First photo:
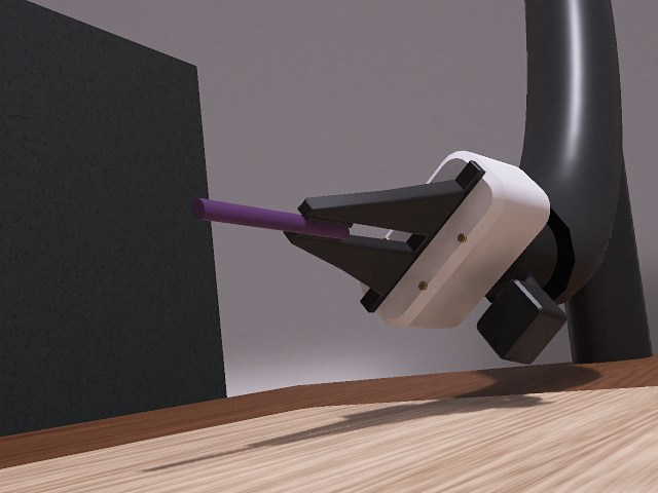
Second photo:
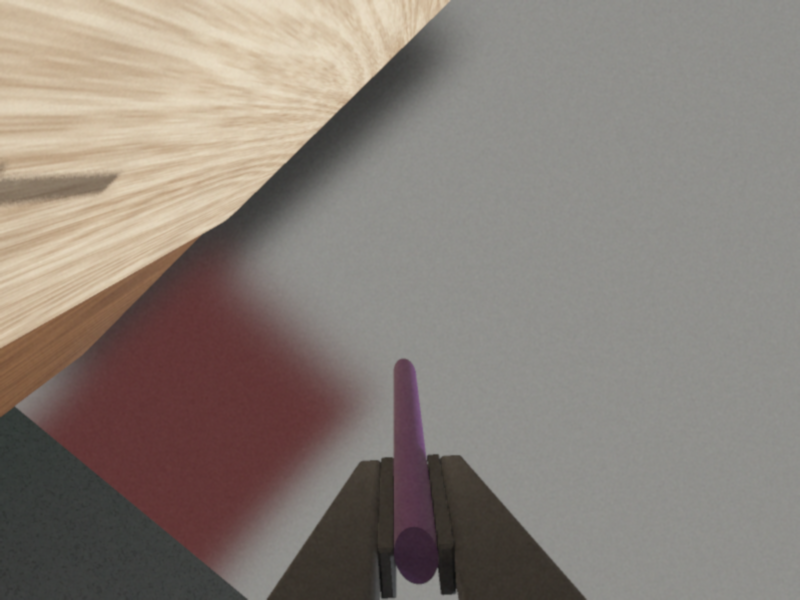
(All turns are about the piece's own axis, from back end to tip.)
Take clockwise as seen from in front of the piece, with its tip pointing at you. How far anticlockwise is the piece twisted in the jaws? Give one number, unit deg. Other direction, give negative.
-6
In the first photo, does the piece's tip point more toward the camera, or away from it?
Toward
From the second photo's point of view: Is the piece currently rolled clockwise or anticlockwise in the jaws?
Anticlockwise
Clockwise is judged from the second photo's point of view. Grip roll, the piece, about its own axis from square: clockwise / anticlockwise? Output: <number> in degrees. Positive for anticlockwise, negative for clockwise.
+6
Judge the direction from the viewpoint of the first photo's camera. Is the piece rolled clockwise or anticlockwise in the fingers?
Clockwise
